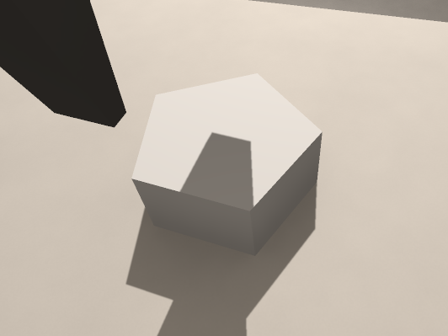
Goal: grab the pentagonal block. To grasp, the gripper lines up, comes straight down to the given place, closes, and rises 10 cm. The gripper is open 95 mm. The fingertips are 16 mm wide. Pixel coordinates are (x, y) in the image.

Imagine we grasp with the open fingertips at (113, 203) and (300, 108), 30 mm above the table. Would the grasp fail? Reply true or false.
false
